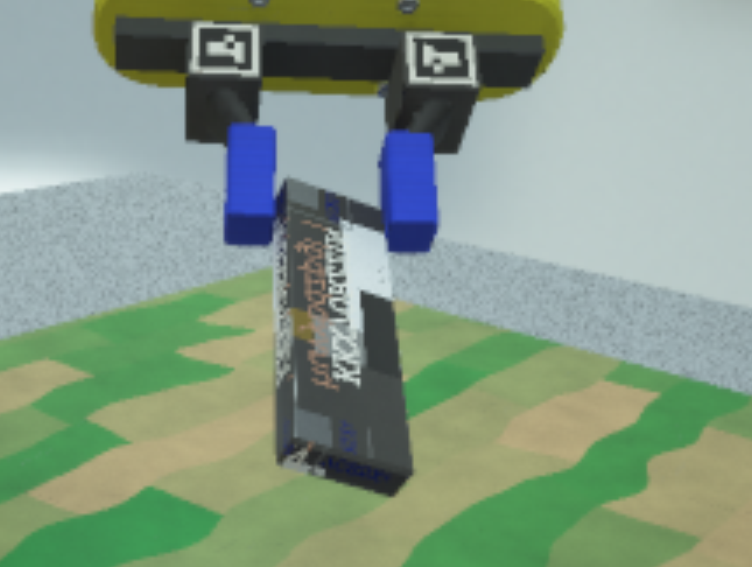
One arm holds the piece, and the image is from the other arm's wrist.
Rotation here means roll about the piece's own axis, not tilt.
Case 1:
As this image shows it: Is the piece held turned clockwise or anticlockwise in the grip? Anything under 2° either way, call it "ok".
Clockwise

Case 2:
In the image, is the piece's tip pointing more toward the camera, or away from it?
Toward
